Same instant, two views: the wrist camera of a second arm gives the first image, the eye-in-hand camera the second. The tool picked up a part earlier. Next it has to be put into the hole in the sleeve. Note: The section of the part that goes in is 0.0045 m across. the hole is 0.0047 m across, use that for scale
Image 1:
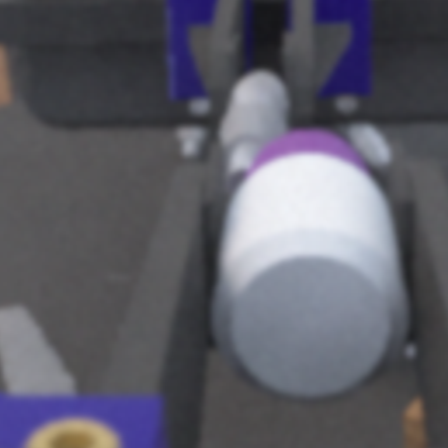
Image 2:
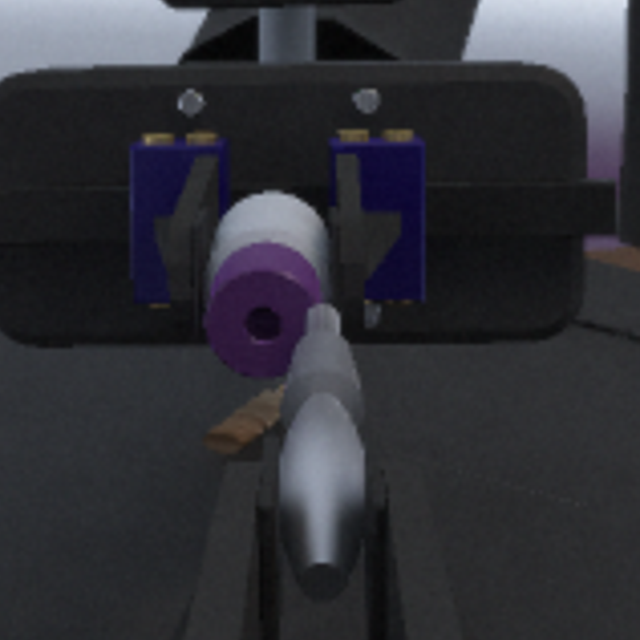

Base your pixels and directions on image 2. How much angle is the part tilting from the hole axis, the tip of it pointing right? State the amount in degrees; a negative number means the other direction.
0.1

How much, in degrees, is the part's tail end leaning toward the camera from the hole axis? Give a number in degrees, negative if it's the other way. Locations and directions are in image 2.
-2.8

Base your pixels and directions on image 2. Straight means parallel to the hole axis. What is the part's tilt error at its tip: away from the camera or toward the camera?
The tip is off by 2.8° toward the camera.

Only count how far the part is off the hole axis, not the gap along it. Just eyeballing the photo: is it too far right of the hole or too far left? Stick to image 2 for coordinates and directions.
It's too far right.

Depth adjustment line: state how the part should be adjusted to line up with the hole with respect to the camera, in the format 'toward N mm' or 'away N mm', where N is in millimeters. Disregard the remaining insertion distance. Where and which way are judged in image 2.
away 1.2 mm

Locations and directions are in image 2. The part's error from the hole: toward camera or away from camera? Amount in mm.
Toward camera, 1.2 mm.

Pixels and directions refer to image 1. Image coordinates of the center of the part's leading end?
(244, 184)

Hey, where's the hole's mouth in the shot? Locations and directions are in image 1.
(307, 188)

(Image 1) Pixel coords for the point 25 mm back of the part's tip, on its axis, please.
(252, 140)

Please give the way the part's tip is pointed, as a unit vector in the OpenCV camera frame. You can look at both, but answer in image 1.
[0.00, 0.11, -0.99]

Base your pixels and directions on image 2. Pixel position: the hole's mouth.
(263, 324)

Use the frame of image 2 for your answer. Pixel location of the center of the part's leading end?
(322, 319)

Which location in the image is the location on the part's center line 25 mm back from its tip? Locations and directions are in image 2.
(322, 392)

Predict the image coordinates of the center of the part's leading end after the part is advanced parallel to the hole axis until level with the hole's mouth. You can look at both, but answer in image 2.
(322, 319)

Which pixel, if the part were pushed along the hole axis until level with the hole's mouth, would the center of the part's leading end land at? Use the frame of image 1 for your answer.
(244, 184)

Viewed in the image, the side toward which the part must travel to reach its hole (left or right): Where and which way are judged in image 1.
Right
